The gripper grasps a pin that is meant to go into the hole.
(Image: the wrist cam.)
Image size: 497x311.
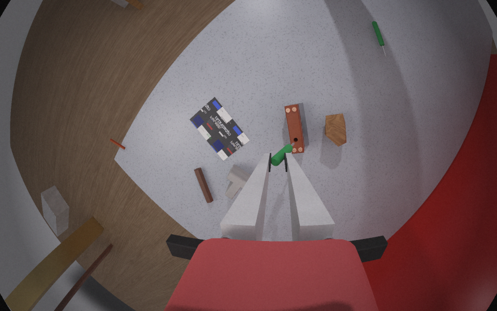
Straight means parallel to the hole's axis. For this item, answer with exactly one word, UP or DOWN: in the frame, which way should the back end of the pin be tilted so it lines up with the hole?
UP
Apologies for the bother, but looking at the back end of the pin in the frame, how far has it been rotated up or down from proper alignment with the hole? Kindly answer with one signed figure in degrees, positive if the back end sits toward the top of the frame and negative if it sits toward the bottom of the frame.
-2°
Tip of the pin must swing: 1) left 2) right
1
